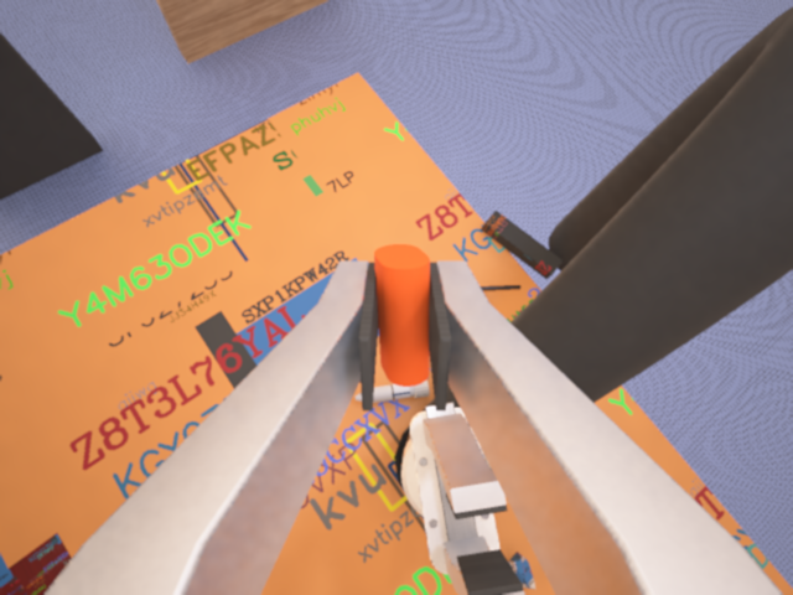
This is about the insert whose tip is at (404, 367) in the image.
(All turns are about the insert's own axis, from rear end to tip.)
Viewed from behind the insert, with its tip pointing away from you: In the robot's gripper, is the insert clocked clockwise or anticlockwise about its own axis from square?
Anticlockwise
